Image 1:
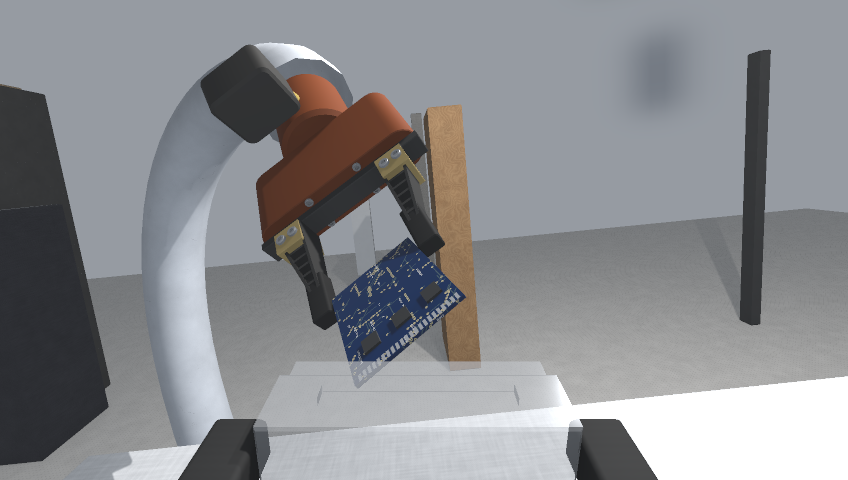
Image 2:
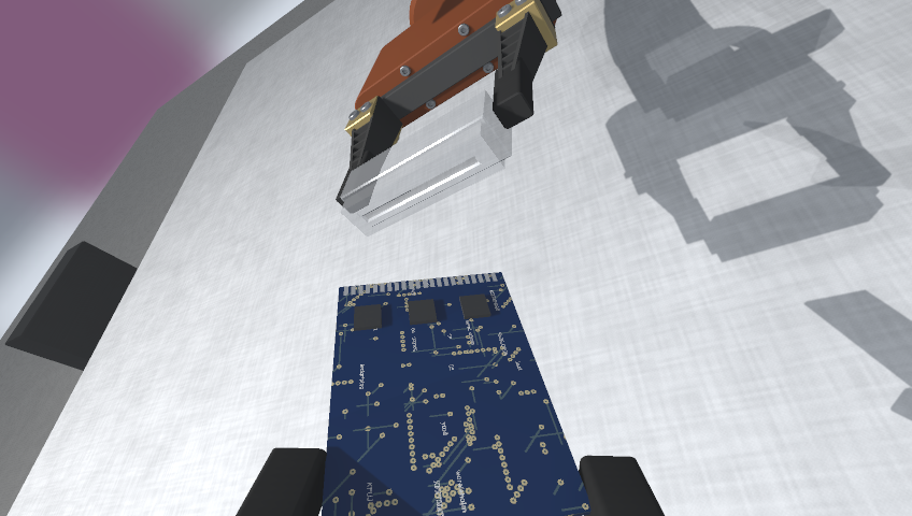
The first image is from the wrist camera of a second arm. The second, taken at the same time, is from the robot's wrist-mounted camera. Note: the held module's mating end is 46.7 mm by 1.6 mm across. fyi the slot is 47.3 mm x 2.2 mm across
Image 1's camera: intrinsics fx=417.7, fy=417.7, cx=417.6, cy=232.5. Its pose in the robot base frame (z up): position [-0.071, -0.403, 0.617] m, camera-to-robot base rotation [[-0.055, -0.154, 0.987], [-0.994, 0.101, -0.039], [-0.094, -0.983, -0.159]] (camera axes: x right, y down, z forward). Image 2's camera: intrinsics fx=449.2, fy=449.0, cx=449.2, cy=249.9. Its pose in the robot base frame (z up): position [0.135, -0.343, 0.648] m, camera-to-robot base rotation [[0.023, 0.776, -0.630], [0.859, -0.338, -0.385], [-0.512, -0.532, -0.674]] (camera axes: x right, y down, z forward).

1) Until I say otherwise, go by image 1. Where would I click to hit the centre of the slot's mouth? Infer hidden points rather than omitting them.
(418, 386)
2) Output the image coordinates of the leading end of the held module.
(411, 341)
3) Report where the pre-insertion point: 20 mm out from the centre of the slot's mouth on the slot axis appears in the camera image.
(418, 342)
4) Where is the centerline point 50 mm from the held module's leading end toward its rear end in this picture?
(378, 283)
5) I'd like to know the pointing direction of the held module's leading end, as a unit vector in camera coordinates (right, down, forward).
[0.30, 0.28, -0.91]
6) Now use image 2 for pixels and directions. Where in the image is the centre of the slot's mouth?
(416, 191)
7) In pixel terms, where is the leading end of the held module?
(422, 281)
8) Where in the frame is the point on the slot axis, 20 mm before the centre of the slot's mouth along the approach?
(406, 233)
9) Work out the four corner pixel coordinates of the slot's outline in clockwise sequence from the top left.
(363, 216), (474, 158), (478, 163), (367, 220)
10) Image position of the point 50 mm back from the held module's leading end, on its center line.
(446, 440)
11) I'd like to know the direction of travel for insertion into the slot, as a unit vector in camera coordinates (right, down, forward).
[0.10, -0.72, 0.69]
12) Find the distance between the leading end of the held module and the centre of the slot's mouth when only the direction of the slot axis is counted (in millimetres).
33.6 mm
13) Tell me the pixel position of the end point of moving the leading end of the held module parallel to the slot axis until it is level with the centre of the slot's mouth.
(436, 205)
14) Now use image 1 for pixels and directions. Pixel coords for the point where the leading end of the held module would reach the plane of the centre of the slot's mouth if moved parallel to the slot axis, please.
(409, 412)
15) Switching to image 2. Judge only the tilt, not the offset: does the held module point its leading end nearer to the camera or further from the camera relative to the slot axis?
Further
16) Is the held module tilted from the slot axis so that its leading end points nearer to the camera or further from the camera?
Further
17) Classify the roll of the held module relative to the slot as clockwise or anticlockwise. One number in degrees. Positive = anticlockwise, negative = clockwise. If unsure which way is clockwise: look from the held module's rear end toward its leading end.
-36.1
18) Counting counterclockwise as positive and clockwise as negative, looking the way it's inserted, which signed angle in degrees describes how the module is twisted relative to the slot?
-36.1°
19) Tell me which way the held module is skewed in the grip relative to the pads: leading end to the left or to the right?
Left
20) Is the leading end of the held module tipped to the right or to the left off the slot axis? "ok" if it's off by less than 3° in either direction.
Left
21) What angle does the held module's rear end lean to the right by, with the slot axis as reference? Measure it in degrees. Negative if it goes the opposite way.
11.8
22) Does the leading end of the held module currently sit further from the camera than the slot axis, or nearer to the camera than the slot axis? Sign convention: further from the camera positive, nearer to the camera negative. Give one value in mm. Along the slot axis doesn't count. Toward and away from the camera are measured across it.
3.8
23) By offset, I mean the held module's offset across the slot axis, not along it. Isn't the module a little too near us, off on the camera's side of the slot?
No
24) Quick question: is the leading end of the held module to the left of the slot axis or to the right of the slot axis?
Right
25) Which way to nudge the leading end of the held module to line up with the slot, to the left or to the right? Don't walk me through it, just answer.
Left
